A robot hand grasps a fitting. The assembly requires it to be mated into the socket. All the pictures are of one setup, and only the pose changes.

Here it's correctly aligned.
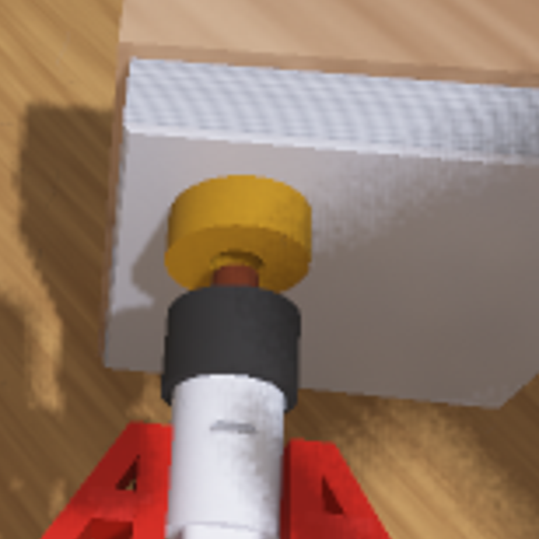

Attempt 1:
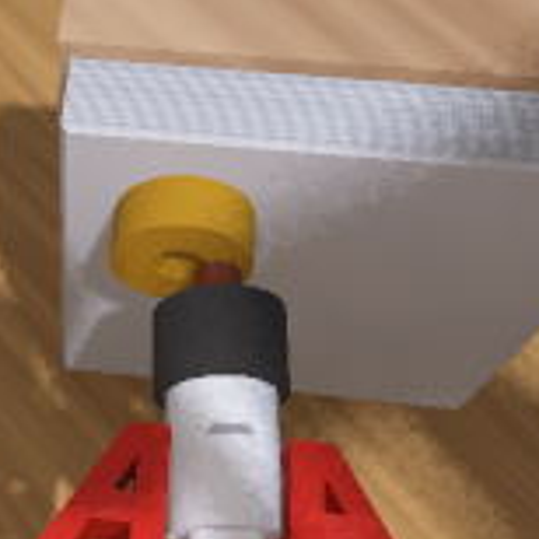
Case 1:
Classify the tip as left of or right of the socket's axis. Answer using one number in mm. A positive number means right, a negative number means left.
+4.2

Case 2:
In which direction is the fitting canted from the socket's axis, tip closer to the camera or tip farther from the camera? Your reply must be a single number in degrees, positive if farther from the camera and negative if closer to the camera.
-2.0
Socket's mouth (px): [180, 265]
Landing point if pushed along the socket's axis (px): [217, 268]

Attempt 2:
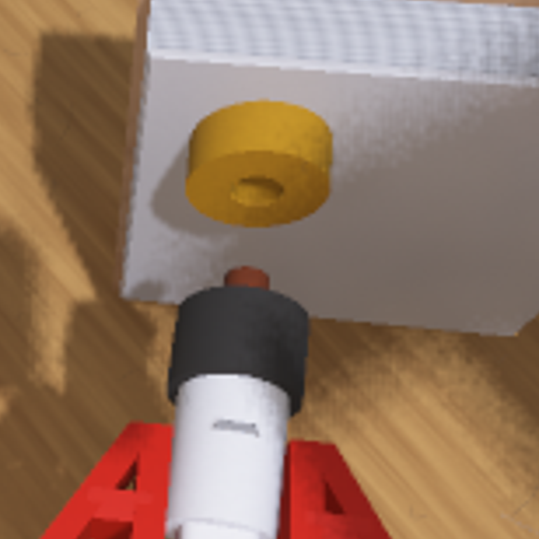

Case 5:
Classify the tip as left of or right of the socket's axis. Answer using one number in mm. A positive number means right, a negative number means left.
-0.4

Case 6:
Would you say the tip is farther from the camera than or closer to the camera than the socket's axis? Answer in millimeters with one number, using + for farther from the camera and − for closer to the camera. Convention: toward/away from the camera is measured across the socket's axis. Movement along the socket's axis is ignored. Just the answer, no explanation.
+1.8

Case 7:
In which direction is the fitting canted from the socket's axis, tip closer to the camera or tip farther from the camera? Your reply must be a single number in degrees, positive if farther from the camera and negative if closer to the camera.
+5.1
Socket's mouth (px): [256, 191]
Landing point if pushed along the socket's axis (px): [252, 199]

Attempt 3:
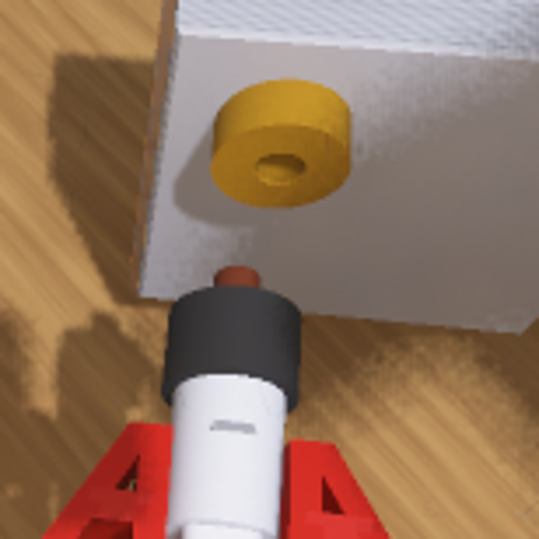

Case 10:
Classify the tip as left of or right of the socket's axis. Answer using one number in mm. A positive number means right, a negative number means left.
-4.1

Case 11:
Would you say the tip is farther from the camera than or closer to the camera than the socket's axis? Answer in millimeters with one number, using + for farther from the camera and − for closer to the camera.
-0.9

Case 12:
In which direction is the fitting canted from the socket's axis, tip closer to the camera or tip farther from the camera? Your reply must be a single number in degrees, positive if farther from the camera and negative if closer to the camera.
+1.0
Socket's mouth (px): [279, 169]
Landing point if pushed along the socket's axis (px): [244, 165]

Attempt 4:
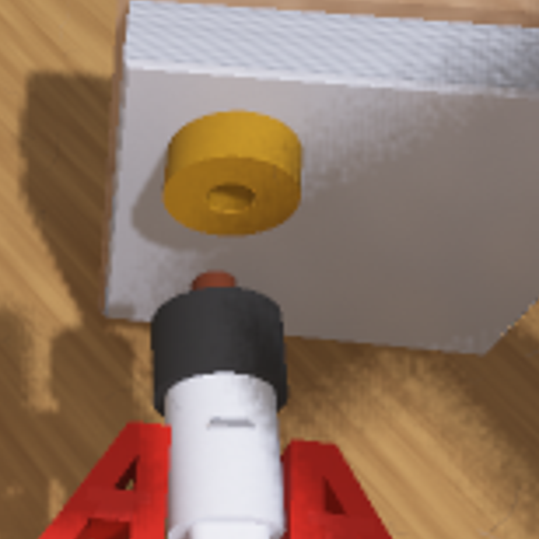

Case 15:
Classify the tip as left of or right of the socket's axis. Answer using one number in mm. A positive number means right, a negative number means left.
-1.3

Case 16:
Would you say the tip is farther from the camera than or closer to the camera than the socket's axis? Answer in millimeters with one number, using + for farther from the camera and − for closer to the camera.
-0.5

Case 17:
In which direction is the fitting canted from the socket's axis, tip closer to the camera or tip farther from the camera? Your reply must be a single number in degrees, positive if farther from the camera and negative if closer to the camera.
+4.4
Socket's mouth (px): [230, 199]
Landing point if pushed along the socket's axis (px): [220, 196]

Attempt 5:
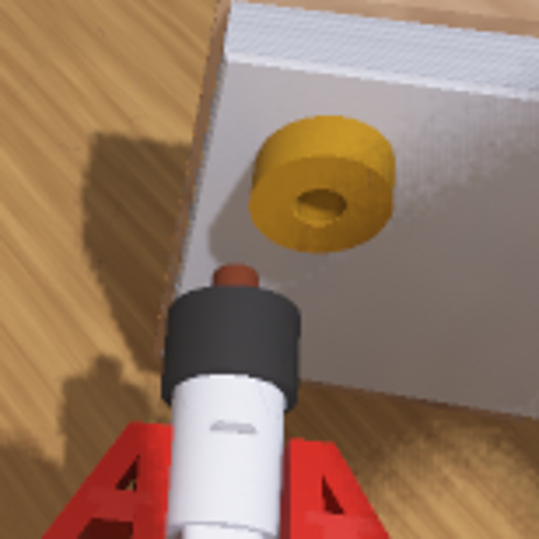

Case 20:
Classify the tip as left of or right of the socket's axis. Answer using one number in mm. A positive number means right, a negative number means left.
-8.5

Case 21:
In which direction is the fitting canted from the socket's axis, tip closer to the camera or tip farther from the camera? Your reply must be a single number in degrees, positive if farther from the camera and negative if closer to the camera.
-8.5
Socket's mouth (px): [319, 207]
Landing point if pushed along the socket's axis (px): [245, 202]

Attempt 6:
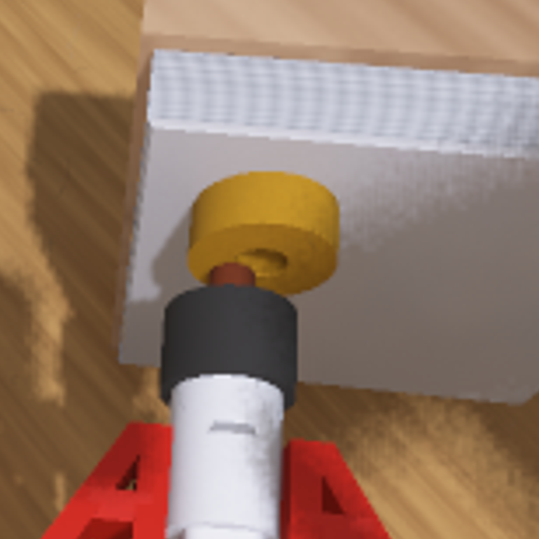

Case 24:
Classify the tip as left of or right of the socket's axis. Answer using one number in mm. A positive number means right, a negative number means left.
-3.1

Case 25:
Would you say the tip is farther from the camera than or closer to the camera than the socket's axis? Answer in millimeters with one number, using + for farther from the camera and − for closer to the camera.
+2.1

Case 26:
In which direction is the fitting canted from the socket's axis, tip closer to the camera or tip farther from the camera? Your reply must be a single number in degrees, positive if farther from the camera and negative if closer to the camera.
+0.3
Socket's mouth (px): [261, 263]
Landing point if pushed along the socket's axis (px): [231, 272]

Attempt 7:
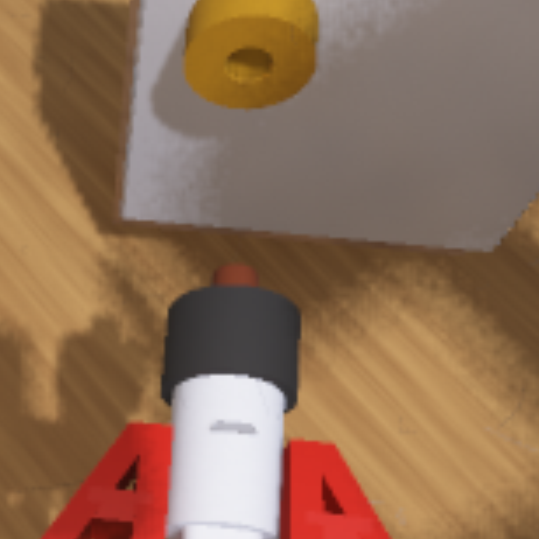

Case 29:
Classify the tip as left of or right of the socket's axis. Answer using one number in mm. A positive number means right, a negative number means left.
0.0

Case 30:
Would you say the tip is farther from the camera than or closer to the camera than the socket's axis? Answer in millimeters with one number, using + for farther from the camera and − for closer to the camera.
+0.2

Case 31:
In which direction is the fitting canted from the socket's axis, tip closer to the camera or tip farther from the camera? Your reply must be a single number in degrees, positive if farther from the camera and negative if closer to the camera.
+0.1
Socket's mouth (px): [248, 65]
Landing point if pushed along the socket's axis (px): [248, 66]
